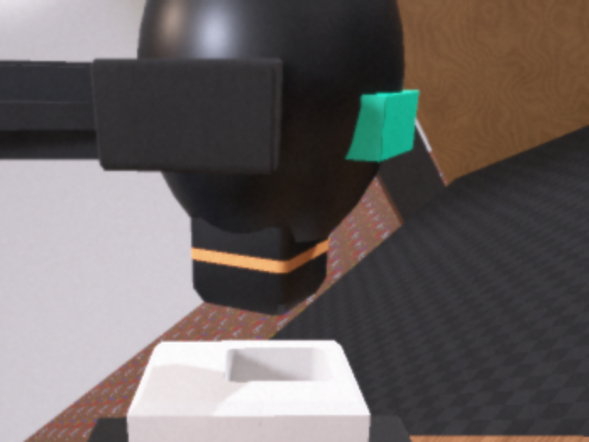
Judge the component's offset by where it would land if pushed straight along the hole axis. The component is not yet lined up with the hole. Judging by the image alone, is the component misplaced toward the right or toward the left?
Toward the left
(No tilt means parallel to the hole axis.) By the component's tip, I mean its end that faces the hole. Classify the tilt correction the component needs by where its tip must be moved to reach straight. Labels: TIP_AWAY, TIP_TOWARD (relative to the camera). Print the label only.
TIP_TOWARD
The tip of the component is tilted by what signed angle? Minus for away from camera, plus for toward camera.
-5°
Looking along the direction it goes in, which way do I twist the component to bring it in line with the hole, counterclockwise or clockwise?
Twist it 29° counterclockwise.
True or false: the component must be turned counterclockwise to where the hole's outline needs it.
True
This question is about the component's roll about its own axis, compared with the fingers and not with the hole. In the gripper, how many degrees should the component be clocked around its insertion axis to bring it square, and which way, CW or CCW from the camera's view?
21° CCW
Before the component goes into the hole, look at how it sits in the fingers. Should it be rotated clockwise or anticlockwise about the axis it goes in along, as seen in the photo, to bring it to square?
It should be rotated anticlockwise.
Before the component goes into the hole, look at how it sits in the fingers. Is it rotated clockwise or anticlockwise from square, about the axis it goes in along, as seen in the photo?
It's rotated clockwise from square.
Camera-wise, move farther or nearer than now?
Farther
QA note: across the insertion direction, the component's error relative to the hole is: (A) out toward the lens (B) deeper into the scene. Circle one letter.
A
